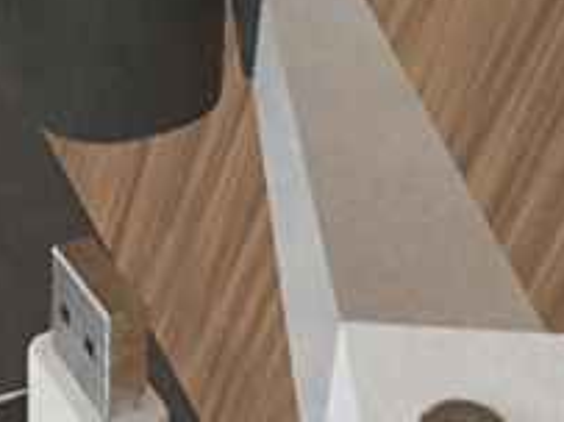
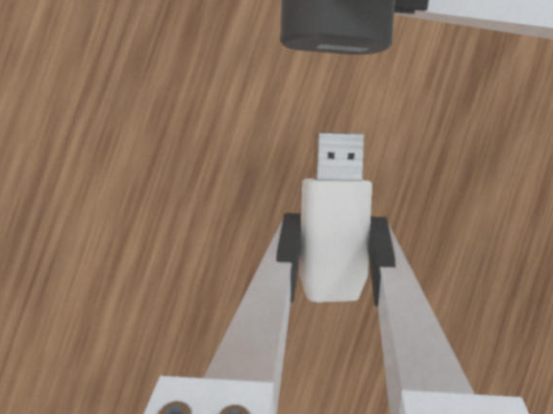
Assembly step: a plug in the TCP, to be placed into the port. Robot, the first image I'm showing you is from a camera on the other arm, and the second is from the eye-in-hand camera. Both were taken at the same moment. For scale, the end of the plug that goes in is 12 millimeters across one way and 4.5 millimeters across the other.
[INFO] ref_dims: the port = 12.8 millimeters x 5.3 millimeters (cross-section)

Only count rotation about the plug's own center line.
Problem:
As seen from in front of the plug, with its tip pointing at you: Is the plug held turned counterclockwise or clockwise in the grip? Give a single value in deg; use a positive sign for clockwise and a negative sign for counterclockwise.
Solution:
-17

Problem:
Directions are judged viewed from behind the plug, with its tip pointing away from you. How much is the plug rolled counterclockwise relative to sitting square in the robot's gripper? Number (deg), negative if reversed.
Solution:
-17
